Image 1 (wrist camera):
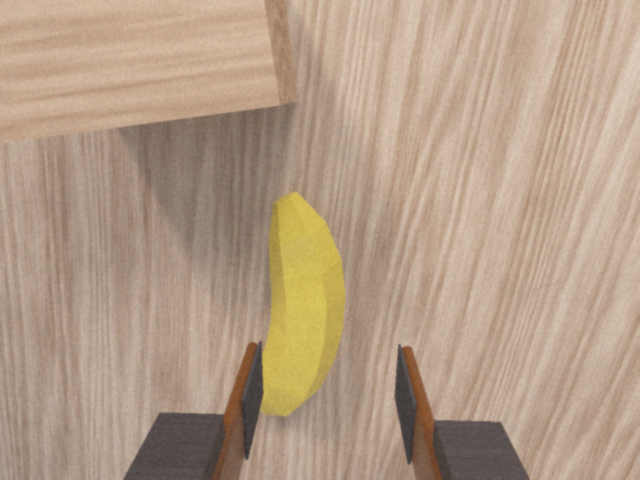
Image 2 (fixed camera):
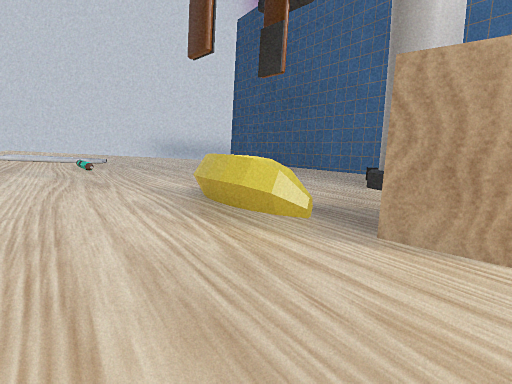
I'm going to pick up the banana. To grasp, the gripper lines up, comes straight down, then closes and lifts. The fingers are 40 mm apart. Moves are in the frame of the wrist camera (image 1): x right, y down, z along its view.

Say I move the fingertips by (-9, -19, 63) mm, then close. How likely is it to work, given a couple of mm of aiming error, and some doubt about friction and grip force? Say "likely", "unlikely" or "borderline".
likely

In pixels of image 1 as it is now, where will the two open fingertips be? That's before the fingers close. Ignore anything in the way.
(260, 282) and (350, 284)

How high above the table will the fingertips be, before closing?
6 mm

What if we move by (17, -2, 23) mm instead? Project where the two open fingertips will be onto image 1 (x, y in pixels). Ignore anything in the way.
(319, 344) and (433, 346)

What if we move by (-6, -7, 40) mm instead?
(261, 320) and (363, 322)
